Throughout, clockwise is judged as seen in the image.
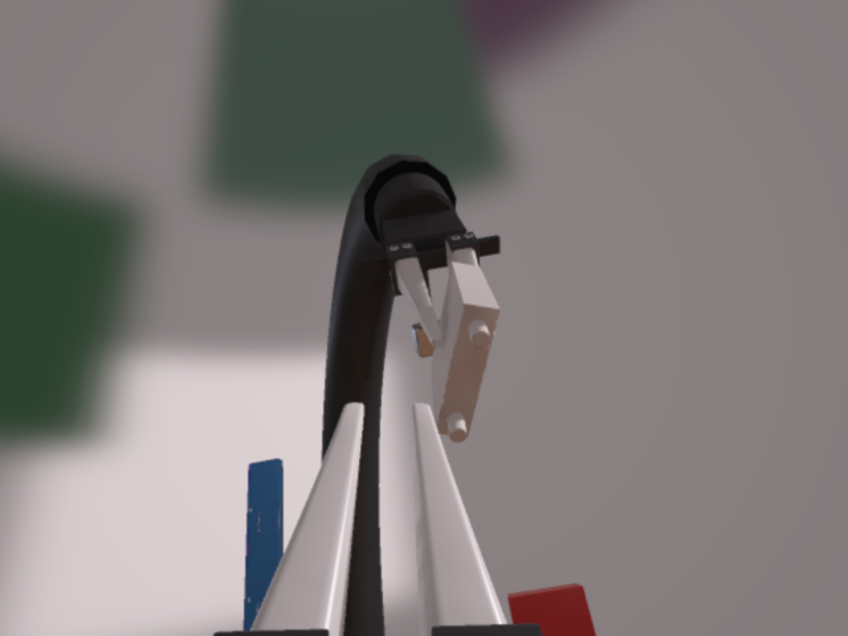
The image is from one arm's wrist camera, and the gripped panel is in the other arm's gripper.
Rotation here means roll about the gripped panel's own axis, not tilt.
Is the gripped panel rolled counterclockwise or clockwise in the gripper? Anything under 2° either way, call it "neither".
clockwise
